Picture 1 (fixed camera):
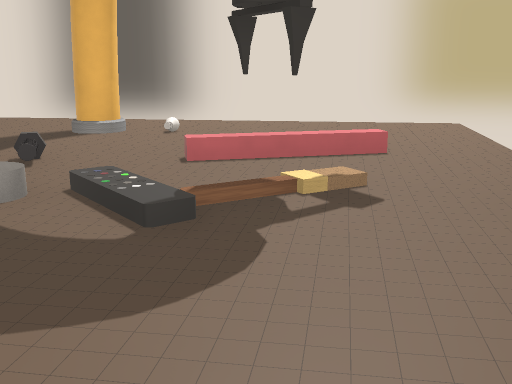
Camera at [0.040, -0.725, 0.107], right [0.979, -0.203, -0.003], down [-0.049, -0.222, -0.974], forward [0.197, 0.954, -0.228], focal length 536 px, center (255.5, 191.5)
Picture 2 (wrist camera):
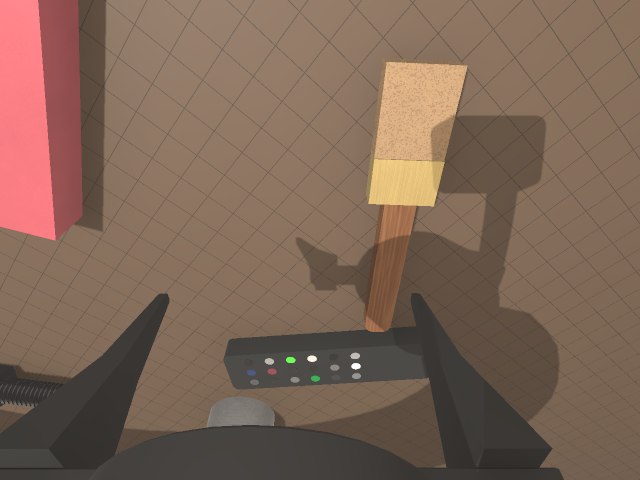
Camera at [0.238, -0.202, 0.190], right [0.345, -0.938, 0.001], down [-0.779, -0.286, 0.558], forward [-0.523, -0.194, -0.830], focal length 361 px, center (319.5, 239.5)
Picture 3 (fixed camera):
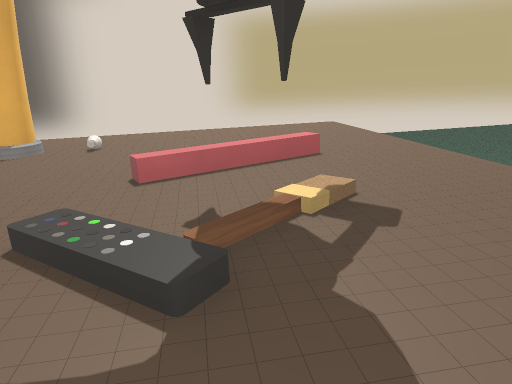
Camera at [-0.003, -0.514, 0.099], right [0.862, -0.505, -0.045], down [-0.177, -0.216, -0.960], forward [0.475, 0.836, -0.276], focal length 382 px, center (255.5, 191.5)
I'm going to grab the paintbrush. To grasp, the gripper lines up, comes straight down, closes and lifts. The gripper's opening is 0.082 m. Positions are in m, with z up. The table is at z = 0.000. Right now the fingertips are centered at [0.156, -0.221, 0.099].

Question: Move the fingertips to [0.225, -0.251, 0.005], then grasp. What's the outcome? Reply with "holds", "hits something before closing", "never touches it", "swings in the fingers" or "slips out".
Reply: holds
